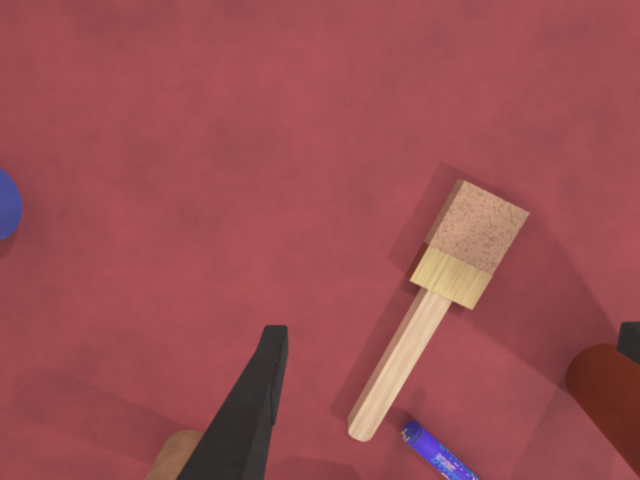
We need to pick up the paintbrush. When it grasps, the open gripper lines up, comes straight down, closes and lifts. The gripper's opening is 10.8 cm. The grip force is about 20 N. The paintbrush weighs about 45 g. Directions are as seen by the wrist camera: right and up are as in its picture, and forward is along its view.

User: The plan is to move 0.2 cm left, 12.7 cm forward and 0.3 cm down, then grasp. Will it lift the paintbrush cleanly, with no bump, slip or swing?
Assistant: No

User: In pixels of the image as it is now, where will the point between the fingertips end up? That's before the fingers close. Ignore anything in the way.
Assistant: (381, 292)

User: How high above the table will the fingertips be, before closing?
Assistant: 0.4 cm

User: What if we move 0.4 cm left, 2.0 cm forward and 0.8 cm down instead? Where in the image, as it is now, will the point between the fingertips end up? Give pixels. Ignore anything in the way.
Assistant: (421, 344)

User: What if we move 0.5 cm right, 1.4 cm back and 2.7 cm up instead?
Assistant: (487, 258)

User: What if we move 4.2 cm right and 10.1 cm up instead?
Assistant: (580, 31)

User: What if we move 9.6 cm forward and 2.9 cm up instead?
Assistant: (393, 245)

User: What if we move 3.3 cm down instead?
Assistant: (452, 436)

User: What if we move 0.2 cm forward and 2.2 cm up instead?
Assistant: (449, 270)

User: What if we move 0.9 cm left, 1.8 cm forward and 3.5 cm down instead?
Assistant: (411, 416)
